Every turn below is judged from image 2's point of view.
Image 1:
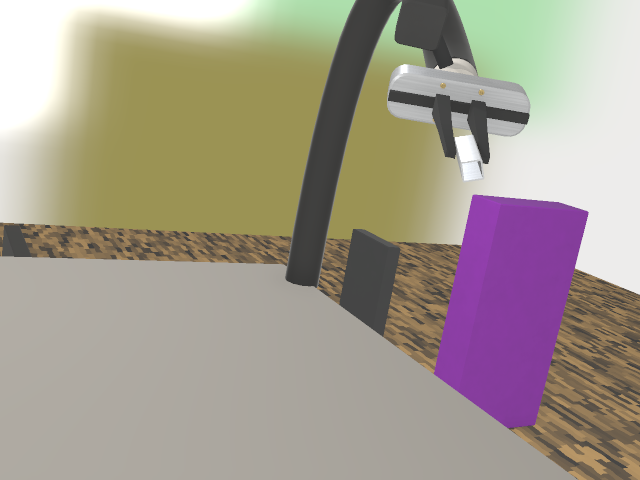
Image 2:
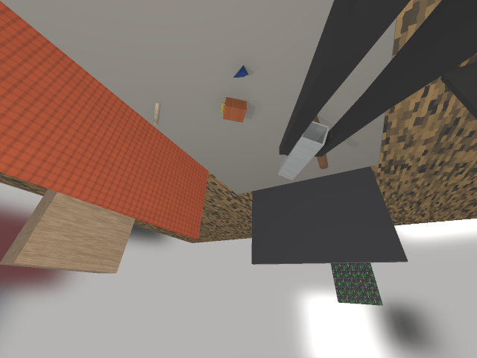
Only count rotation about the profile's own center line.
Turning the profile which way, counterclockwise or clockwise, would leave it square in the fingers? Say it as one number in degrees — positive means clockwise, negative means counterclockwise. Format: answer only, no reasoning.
-19.9
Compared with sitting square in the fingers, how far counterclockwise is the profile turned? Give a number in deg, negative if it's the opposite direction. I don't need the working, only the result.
-19.9
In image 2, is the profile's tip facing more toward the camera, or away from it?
away
